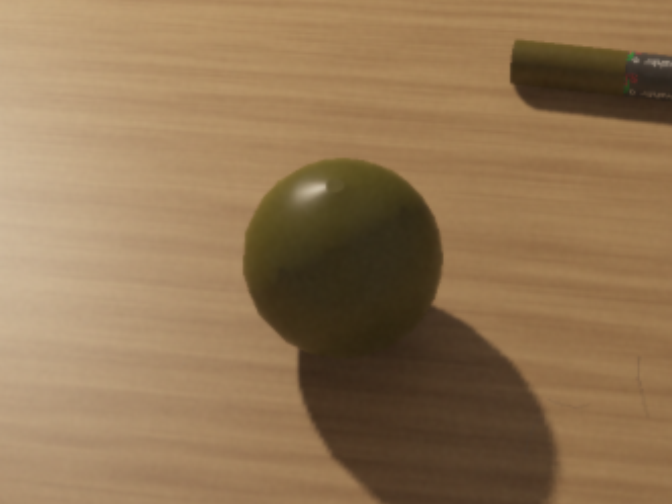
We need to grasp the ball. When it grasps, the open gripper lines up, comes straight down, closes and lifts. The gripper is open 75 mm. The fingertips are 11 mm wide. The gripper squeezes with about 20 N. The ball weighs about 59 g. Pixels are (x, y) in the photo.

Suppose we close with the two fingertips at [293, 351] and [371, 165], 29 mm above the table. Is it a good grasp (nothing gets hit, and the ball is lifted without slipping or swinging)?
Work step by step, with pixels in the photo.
Way in: clear.
The fingers overlap it by 28 mm from their tips.
Width at the pads: 56 mm
Once gripped, the pads press on it head-on.
Weight: about 59 g
Center of mass: [343, 257], 3 mm horizontally from the middle of where it's gripped
The pads can hold that.
Answer: Yes.
